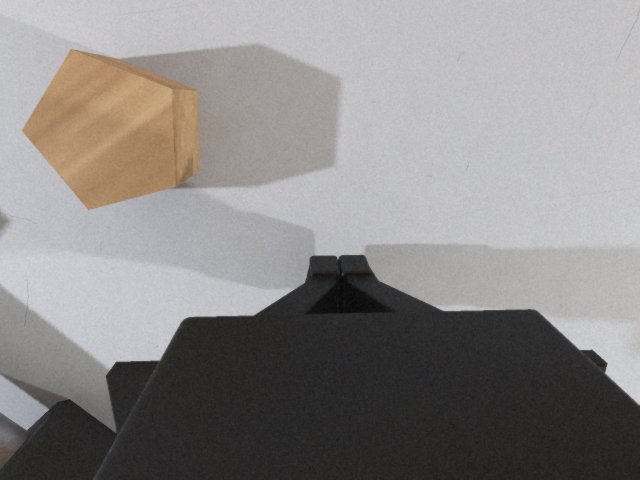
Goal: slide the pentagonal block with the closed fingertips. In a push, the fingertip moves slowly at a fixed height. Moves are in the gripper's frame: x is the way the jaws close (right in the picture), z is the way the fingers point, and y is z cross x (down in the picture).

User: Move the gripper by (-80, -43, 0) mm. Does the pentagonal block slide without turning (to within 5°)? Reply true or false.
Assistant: false

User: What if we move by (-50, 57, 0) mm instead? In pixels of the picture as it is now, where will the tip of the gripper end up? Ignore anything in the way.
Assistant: (209, 420)
